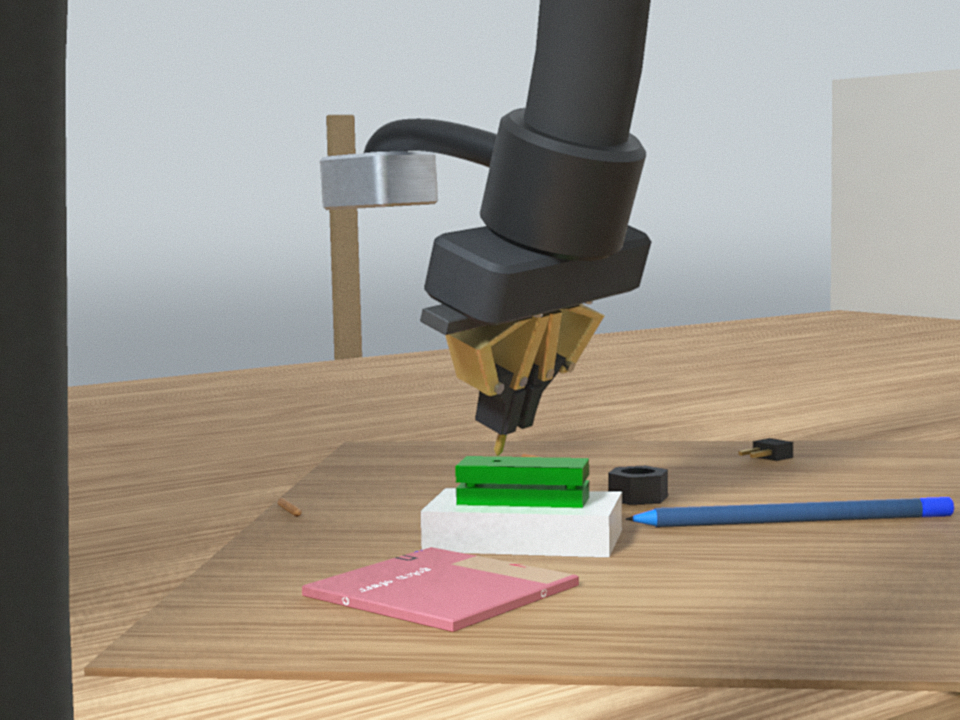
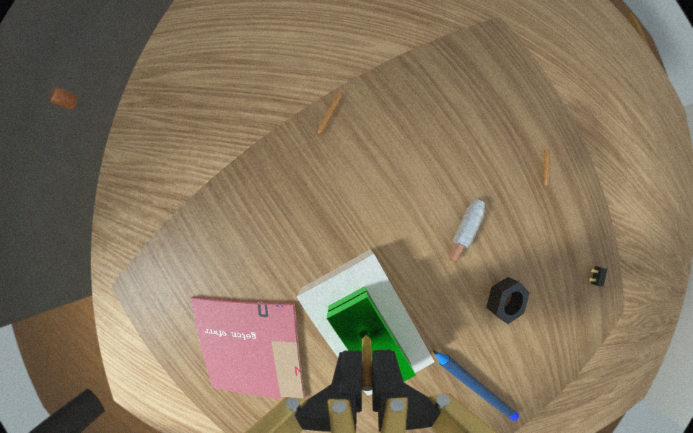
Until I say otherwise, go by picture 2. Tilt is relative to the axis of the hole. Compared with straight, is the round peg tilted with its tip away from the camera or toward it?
It's tilted with its tip toward the camera.
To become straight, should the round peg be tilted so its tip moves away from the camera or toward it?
It should be tilted so its tip moves away from the camera.
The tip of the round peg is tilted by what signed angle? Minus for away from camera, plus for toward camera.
+20°
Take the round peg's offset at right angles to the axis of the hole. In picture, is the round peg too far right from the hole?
Yes
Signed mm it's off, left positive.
-0.8 mm
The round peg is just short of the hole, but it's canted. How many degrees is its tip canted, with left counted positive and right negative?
-7°
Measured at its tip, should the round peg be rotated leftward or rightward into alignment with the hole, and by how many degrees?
Leftward, 7°
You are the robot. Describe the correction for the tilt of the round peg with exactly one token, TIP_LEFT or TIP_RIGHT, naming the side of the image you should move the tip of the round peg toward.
TIP_LEFT
